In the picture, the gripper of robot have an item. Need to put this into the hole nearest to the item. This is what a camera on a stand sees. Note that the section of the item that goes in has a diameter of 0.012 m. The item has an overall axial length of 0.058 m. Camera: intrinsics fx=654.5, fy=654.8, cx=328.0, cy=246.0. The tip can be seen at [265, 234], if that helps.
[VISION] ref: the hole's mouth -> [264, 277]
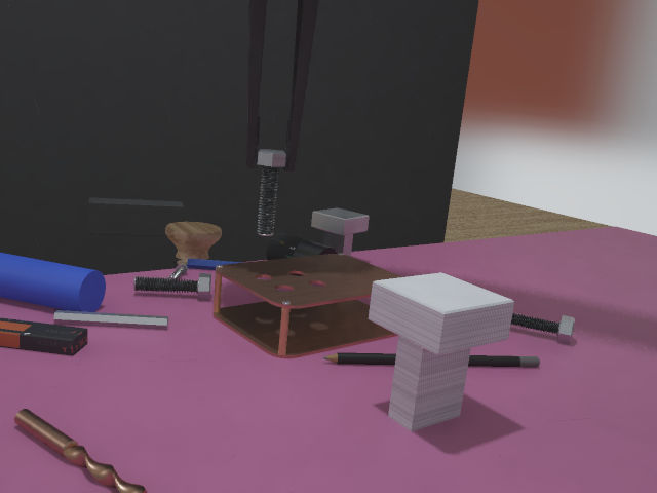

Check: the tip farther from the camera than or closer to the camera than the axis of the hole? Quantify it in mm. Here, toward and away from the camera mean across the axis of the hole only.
Unclear from this view: probably between 9 mm closer and 2 mm farther. I'd look again from closer, or from another side.
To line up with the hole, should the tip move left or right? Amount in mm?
Right, 1 mm
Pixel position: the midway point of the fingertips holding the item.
[270, 169]
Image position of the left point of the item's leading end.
[256, 233]
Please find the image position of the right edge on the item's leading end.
[273, 234]
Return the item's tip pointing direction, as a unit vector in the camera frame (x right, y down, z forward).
[-0.10, 0.97, 0.23]
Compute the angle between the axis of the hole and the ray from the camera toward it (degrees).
73°
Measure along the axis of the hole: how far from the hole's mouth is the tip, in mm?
31 mm
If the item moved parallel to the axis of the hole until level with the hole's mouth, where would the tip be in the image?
[261, 277]
